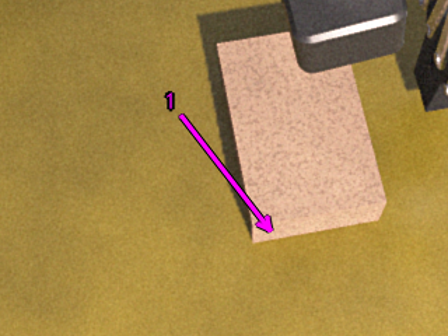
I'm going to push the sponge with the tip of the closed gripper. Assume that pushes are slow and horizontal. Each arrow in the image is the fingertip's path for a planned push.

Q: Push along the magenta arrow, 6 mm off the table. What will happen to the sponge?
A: It slides, and turns counterclockwise by about 15° (seen from above).
